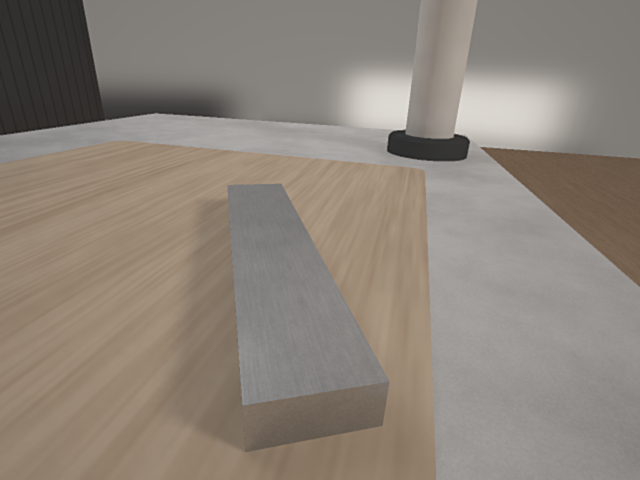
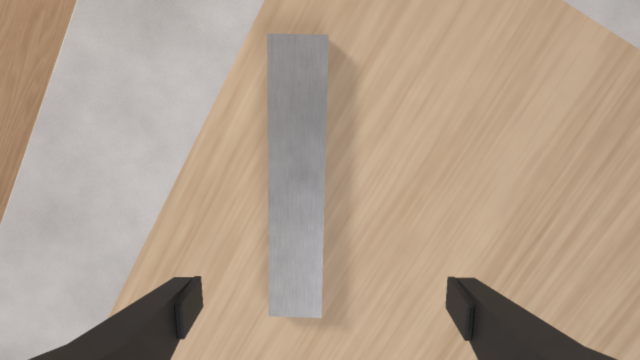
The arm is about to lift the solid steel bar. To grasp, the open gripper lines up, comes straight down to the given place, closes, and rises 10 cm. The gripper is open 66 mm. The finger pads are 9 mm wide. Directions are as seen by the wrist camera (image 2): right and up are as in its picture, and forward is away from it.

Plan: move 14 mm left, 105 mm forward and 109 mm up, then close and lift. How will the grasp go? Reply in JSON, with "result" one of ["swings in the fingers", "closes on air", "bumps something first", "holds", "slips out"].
{"result": "swings in the fingers"}
